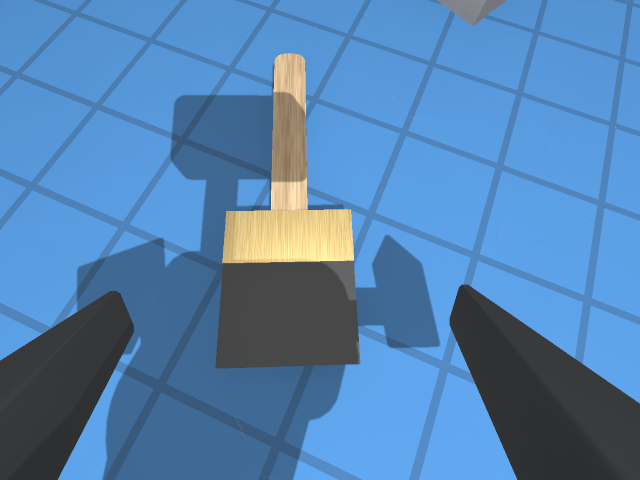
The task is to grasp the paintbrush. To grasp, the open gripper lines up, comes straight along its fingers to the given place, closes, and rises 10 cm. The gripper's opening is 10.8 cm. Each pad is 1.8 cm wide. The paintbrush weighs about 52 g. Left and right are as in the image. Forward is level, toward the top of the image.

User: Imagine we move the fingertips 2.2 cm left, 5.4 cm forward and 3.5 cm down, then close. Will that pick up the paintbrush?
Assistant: Yes.

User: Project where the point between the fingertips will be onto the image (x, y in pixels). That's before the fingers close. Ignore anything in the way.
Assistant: (255, 202)

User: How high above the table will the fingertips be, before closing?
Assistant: 1.4 cm

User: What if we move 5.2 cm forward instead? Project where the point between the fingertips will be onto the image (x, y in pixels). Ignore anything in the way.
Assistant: (297, 169)

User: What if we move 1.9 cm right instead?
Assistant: (349, 306)

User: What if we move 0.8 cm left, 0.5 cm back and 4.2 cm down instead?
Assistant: (281, 329)

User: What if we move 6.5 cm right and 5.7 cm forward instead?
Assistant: (463, 161)

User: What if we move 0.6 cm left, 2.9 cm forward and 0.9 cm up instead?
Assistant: (275, 215)

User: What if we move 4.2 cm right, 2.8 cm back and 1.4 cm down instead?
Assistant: (413, 392)
